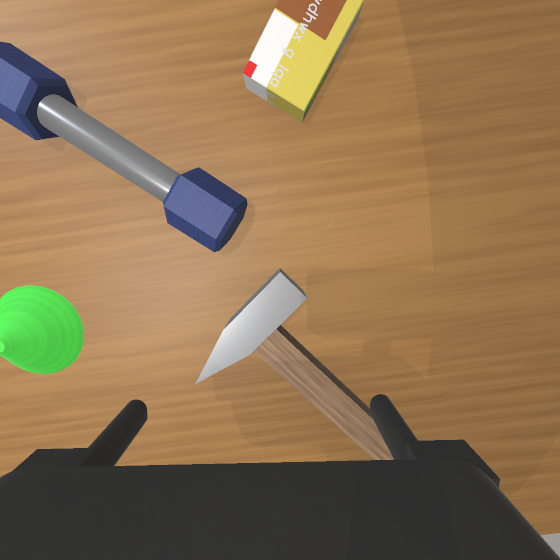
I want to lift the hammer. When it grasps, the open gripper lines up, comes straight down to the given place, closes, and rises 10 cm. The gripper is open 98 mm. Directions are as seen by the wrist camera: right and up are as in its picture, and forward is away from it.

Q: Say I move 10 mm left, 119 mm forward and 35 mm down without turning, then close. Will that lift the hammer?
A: No

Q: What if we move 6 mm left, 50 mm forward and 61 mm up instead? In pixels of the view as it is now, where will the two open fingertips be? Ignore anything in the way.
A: (177, 275) and (333, 272)

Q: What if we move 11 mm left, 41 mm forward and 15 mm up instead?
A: (162, 352) and (327, 349)

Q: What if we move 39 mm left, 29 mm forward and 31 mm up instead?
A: (103, 328) and (281, 324)

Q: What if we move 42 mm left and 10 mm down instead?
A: (53, 433) and (274, 428)

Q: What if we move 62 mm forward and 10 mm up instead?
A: (193, 351) and (338, 348)

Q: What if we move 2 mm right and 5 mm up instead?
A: (153, 399) and (373, 394)

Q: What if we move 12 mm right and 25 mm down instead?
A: (175, 467) and (395, 462)

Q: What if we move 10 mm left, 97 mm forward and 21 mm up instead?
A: (194, 325) and (316, 323)
